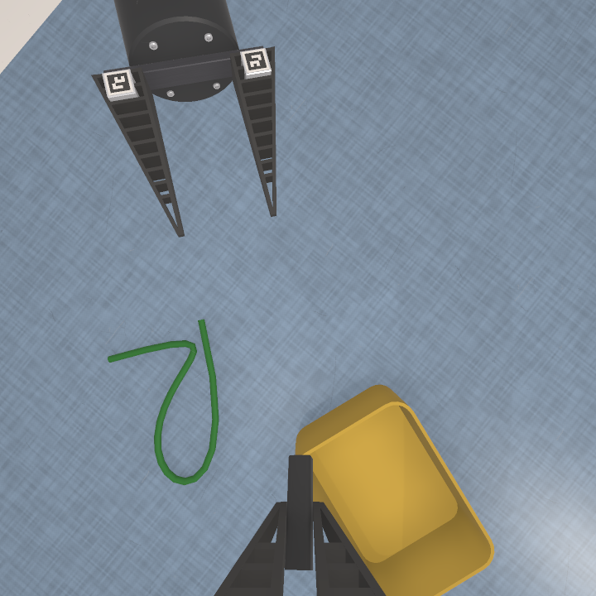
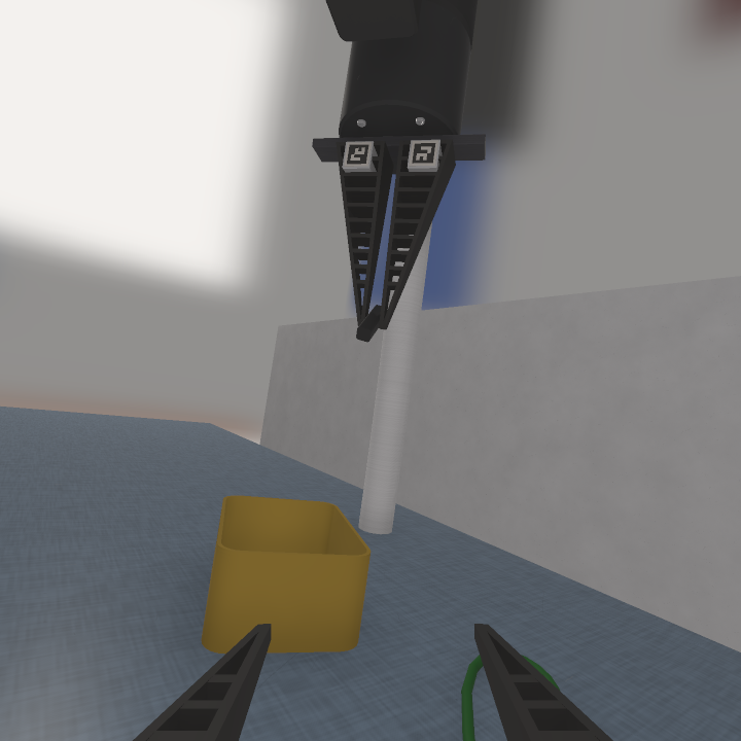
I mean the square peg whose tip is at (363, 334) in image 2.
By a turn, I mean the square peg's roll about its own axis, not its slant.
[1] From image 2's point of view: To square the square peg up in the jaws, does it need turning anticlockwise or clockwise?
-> Anticlockwise
